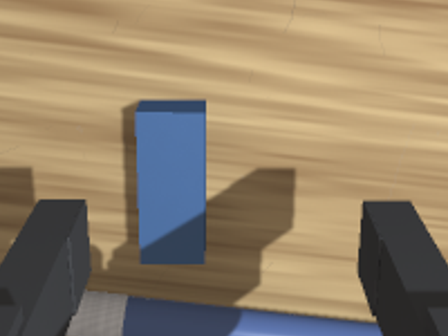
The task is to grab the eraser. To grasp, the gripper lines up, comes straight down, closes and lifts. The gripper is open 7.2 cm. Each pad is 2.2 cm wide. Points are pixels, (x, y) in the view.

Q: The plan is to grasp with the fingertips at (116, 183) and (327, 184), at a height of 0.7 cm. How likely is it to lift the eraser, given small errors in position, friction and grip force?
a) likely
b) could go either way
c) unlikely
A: a
